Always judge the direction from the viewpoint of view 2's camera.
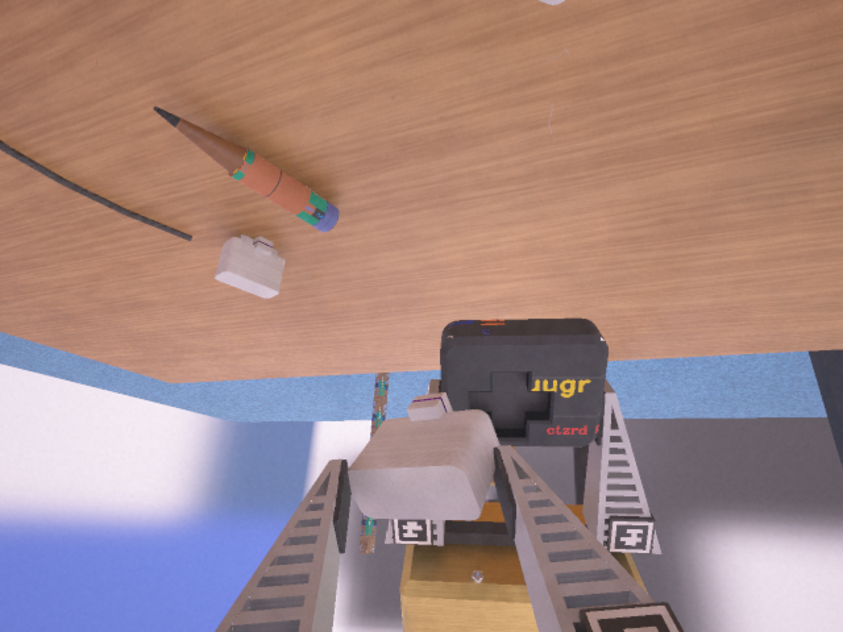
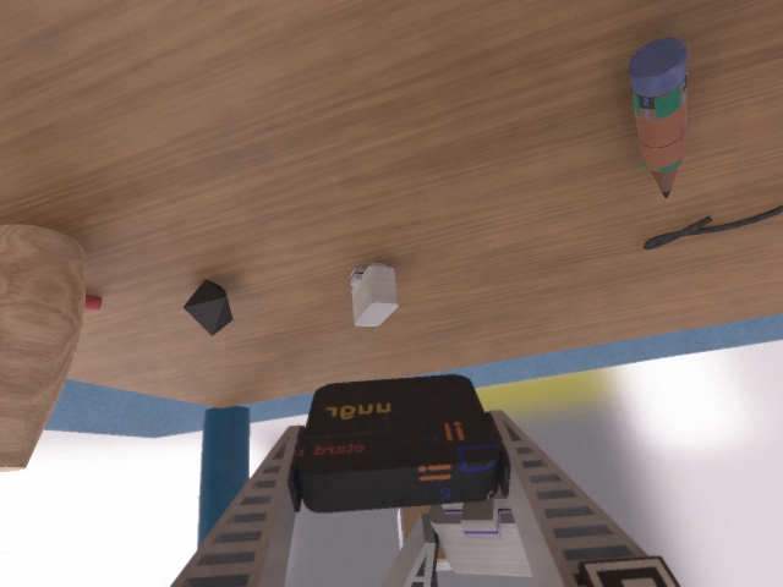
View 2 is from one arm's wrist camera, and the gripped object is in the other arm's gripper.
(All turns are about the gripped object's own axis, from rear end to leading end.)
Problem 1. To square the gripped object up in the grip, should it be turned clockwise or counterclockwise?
counterclockwise

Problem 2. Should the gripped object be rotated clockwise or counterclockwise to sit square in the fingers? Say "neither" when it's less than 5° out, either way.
counterclockwise
